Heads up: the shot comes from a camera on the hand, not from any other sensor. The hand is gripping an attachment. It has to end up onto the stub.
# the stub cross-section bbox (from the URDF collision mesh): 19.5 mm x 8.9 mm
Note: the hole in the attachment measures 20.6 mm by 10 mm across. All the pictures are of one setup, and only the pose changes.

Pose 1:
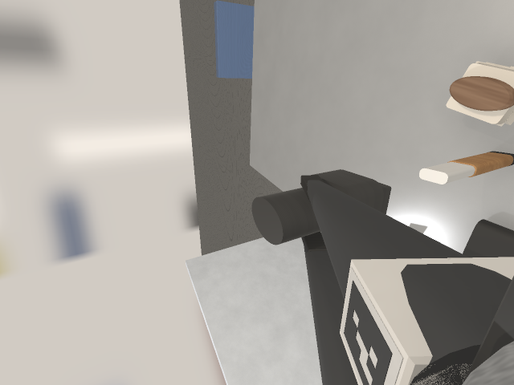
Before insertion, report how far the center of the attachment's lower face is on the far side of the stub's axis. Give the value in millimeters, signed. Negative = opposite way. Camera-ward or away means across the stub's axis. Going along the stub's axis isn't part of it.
0

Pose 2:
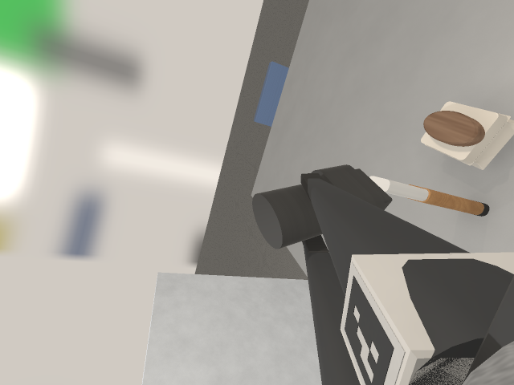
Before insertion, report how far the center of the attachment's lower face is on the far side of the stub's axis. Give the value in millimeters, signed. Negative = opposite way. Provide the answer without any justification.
-12

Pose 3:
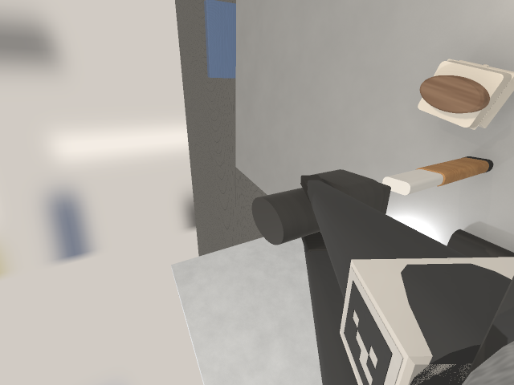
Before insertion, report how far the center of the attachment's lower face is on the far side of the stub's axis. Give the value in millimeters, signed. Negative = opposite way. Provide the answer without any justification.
0

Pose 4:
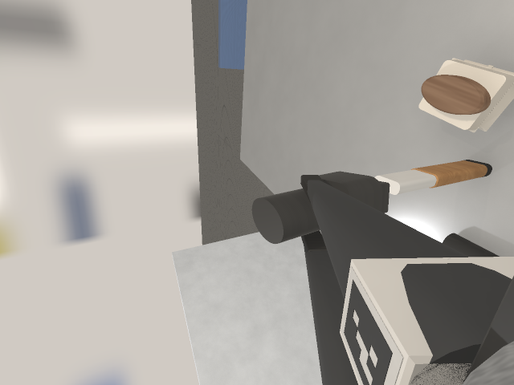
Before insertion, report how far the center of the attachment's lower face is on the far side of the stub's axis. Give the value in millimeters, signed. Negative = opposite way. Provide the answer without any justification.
-2

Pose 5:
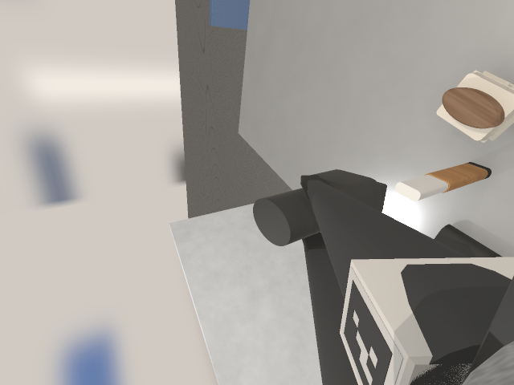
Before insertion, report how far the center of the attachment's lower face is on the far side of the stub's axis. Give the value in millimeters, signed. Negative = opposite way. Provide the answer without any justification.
-9

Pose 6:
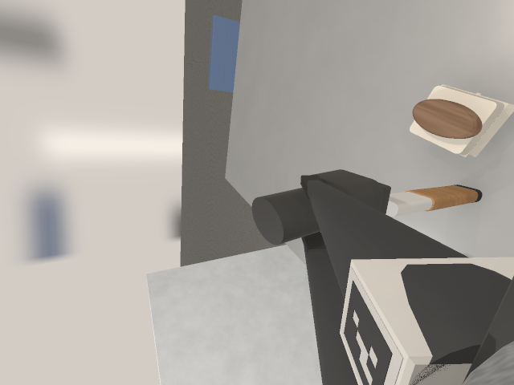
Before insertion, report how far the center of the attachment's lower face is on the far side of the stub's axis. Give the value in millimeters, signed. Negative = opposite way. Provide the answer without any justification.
3

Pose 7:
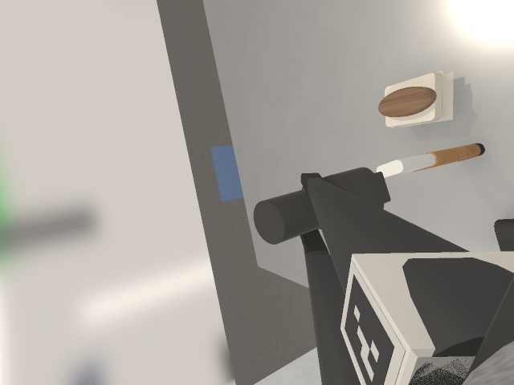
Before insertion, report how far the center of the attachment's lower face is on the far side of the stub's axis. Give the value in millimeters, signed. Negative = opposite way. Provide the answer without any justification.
-1

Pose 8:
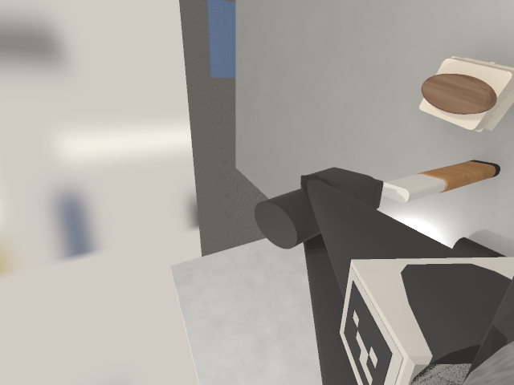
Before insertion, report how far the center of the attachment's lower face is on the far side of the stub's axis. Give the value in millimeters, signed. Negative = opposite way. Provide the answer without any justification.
11
